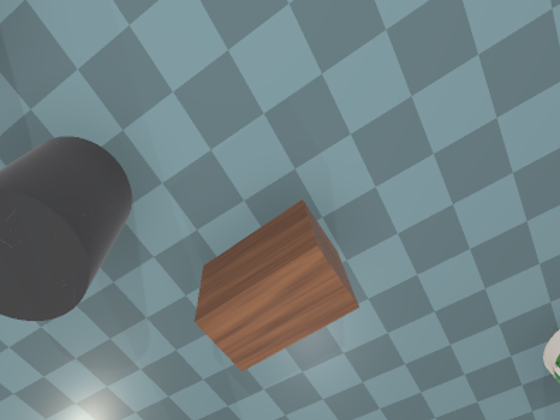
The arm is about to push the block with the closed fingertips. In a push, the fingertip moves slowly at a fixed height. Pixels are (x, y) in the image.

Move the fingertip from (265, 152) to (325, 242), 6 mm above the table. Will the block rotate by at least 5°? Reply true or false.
true
